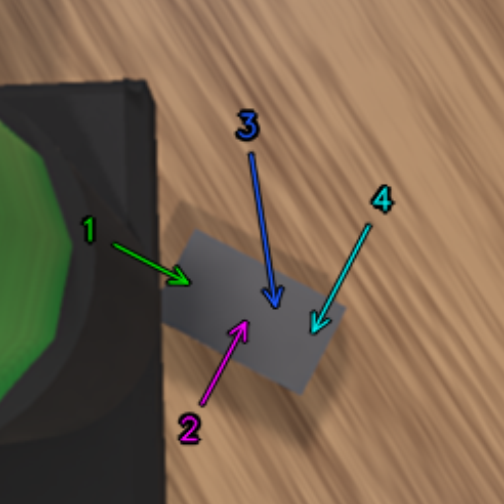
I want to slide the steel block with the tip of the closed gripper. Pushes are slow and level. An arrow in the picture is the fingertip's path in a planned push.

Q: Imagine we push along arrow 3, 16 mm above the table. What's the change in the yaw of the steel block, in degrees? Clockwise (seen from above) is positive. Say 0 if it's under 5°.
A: 17
